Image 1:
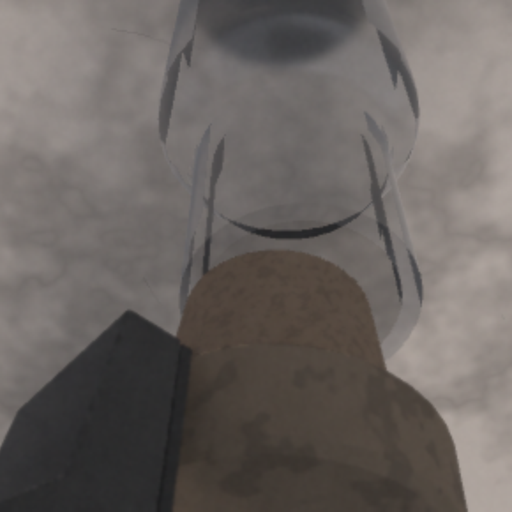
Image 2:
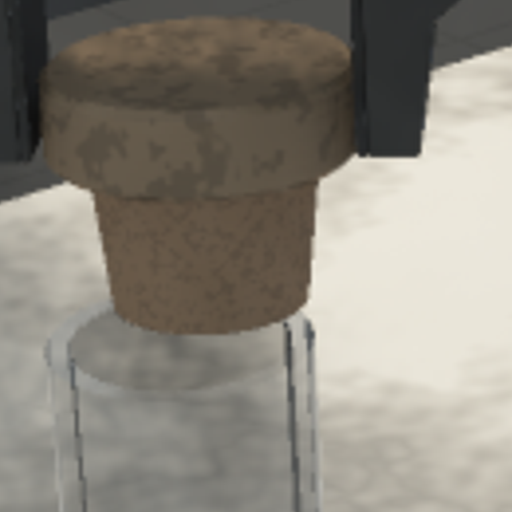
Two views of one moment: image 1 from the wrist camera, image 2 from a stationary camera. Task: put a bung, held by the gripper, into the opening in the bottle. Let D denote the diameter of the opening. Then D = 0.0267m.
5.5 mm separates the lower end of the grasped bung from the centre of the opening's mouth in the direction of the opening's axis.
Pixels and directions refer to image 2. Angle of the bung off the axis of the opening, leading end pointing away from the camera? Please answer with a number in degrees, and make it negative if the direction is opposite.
-3
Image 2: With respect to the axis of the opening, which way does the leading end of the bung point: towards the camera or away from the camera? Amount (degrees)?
Towards, 3 degrees
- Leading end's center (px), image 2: (211, 298)
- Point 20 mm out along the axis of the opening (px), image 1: (310, 441)
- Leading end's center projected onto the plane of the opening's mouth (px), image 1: (276, 288)
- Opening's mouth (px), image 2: (179, 341)
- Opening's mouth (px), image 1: (301, 302)
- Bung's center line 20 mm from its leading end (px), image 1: (274, 481)
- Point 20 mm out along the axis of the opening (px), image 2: (169, 186)
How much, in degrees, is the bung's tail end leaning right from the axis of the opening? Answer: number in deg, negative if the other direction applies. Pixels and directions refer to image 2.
+1
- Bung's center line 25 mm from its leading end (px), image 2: (200, 95)
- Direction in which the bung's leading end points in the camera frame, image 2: [0.06, 0.90, 0.42]
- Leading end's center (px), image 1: (277, 321)
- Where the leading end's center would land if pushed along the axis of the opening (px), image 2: (213, 339)
